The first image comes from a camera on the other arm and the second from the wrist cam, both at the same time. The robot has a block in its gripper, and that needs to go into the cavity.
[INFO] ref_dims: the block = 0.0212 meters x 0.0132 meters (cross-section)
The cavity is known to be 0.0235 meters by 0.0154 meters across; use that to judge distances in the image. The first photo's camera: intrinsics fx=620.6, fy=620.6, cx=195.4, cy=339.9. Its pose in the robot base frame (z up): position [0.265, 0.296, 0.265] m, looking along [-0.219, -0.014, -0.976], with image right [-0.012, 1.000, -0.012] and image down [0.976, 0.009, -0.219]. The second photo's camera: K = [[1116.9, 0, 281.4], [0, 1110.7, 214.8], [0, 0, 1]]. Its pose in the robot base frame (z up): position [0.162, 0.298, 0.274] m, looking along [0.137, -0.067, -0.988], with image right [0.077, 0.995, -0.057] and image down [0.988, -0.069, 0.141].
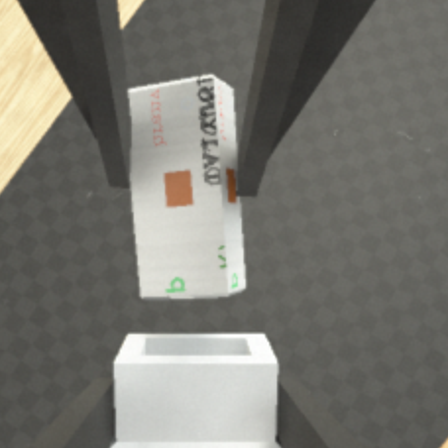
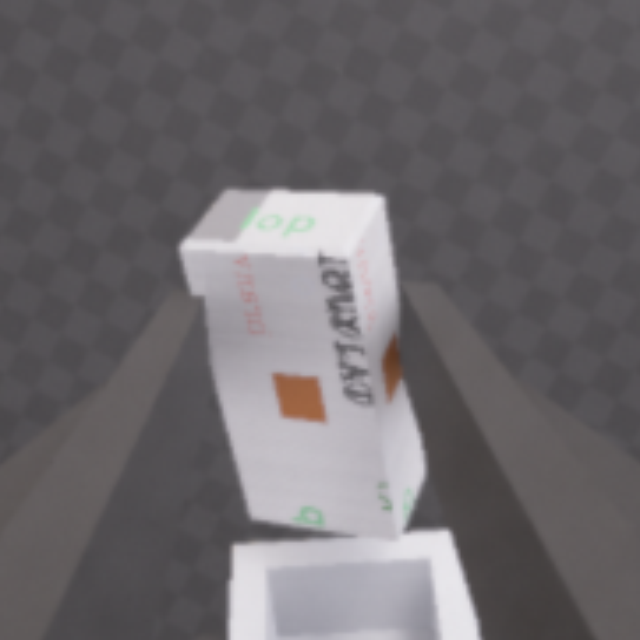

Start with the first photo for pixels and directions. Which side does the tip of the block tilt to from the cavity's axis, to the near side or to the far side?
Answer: near side
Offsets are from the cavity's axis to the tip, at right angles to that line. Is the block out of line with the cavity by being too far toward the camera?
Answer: No
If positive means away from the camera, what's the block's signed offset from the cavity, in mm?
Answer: +11.1 mm
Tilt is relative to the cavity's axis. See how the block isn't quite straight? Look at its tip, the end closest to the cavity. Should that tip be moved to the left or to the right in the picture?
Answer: Left
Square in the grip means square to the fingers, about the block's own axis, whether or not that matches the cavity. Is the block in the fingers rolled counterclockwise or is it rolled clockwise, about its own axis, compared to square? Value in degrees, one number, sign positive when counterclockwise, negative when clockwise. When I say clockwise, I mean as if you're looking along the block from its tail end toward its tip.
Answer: -21.4
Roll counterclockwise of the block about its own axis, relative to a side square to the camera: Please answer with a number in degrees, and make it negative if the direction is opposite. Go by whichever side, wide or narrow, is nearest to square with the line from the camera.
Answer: -21.5
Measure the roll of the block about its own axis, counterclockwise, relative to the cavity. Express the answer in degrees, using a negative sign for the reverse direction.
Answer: -20.8
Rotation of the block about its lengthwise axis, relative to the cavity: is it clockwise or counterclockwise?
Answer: clockwise
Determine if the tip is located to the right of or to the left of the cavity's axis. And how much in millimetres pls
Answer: 0.4 mm left
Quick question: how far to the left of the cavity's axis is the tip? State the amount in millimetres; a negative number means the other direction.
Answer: 0.4
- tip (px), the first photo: (194, 295)
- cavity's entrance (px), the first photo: (195, 346)
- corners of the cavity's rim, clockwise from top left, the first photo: (145, 338), (246, 338), (252, 355), (139, 355)
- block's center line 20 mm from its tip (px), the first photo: (187, 208)
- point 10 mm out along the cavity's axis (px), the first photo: (195, 301)
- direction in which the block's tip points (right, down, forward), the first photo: [0.08, 0.98, 0.16]
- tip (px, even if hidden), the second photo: (339, 499)
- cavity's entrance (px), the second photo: (350, 609)
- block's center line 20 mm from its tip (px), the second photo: (316, 388)
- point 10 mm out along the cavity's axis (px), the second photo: (345, 561)
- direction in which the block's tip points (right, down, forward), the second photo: [0.18, 0.85, 0.49]
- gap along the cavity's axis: 9.5 mm
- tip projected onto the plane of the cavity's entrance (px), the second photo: (344, 543)
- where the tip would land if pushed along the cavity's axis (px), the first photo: (194, 334)
